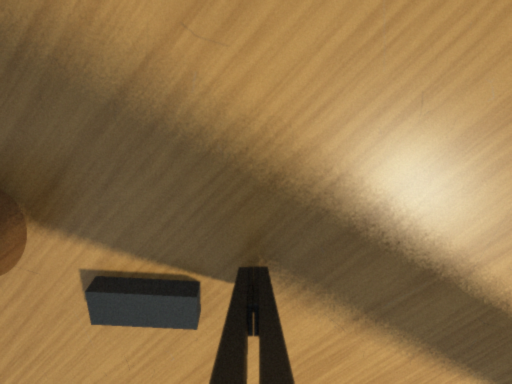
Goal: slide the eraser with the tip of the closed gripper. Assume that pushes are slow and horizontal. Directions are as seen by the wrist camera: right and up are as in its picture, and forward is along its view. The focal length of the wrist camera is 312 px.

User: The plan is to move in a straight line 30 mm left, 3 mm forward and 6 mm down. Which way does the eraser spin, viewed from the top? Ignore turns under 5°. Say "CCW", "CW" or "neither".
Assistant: neither

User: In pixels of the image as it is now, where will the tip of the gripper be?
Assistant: (191, 291)

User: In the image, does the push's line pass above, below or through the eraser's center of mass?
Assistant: Through it

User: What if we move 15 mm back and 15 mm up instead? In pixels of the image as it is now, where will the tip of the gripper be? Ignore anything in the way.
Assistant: (253, 254)

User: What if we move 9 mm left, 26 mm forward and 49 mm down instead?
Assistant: (238, 353)
